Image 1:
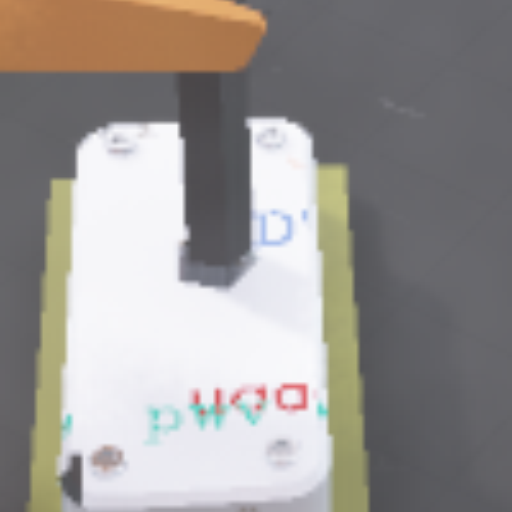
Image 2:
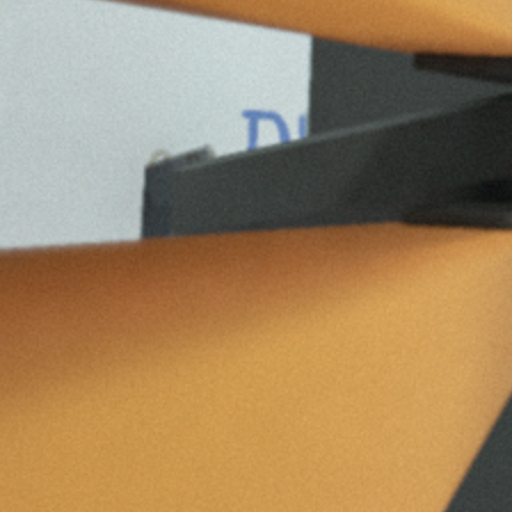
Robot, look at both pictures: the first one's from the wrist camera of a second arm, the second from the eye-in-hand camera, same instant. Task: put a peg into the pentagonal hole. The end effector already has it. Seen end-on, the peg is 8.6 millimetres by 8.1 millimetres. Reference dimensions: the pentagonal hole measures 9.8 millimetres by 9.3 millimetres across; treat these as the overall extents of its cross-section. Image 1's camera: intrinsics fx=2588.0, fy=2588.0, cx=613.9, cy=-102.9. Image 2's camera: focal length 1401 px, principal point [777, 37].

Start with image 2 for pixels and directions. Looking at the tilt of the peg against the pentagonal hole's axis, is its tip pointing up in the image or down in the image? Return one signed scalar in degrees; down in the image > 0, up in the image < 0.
7.0
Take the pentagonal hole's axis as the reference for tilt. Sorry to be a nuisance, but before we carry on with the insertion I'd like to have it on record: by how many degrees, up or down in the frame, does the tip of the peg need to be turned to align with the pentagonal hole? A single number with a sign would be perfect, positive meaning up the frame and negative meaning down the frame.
+7.0°
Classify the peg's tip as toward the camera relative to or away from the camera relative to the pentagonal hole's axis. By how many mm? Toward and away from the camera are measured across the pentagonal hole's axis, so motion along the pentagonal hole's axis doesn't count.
Away, 0.5 mm
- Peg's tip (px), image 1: [217, 247]
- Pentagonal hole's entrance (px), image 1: [214, 260]
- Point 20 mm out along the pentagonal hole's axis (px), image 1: [208, 137]
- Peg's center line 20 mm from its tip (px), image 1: [210, 111]
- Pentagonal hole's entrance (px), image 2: [189, 205]
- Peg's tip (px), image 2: [210, 204]
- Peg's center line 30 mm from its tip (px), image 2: [463, 156]
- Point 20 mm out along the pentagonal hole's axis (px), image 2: [349, 206]
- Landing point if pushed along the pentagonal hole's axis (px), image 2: [195, 204]
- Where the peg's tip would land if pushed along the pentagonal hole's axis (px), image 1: [218, 260]
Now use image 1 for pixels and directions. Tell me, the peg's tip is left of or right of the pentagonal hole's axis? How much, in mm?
Right, 0.5 mm
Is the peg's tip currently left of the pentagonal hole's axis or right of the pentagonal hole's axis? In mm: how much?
Right, 0.5 mm
